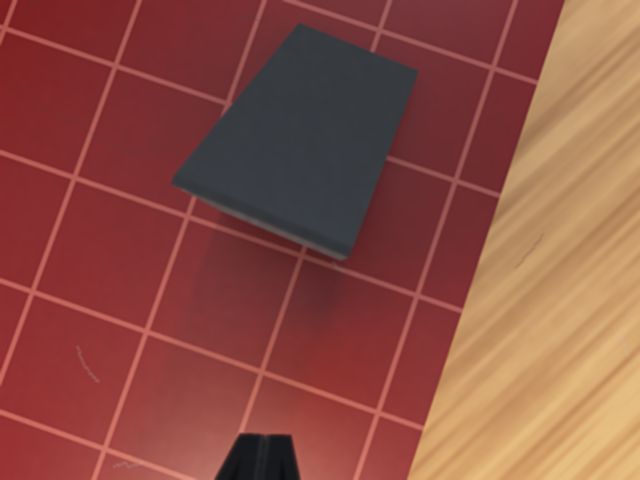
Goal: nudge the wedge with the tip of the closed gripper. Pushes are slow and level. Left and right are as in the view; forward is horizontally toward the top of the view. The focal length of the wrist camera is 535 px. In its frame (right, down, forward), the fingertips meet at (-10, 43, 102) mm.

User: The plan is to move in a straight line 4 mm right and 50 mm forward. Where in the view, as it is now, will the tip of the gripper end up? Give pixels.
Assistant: (286, 206)

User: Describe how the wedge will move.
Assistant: It slides along with almost no turn.

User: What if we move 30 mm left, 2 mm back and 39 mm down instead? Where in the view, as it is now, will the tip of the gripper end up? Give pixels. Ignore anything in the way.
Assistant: (168, 417)
